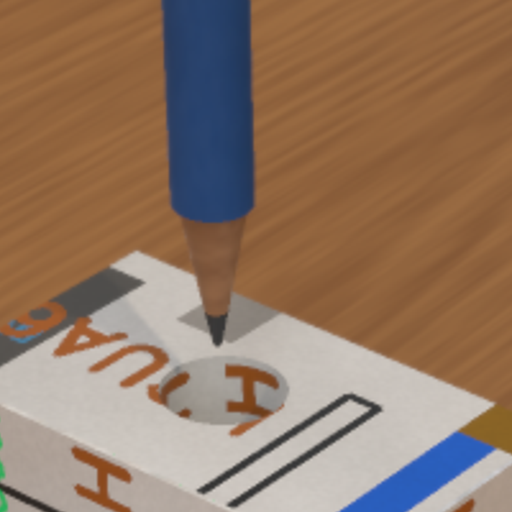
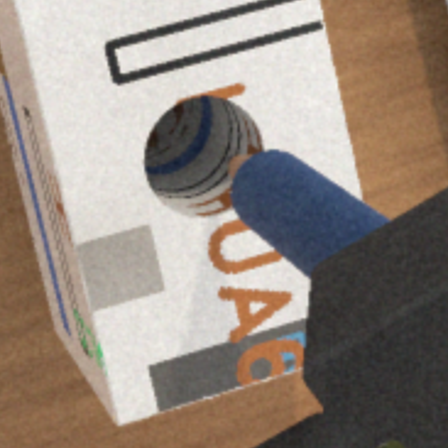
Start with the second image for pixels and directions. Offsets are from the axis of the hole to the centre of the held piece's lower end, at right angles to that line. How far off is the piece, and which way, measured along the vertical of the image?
1 mm toward the top
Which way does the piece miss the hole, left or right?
right
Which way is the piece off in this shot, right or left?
It's off to the right.
